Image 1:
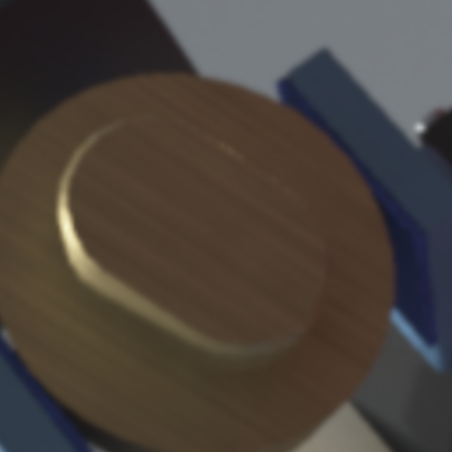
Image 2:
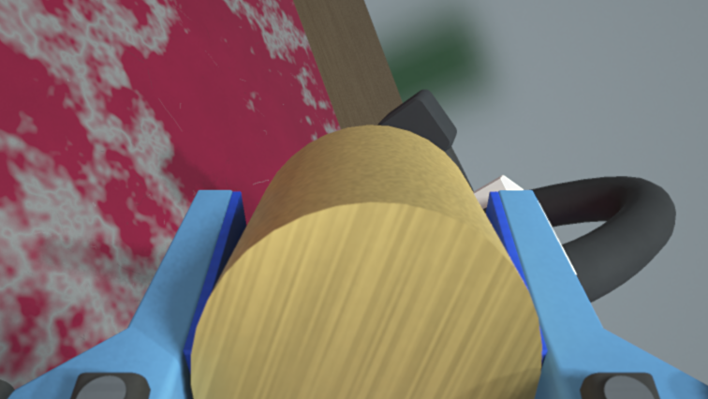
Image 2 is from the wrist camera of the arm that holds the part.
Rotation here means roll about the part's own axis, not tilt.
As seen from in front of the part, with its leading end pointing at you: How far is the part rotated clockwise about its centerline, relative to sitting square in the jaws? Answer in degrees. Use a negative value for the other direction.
-20

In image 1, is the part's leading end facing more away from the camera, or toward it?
Toward

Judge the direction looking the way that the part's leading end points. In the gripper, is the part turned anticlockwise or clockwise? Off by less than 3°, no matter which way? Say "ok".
Clockwise

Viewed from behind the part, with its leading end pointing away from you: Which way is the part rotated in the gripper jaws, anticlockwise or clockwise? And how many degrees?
20° clockwise

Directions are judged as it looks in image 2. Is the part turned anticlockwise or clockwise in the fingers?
Clockwise

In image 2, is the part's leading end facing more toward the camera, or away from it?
Away
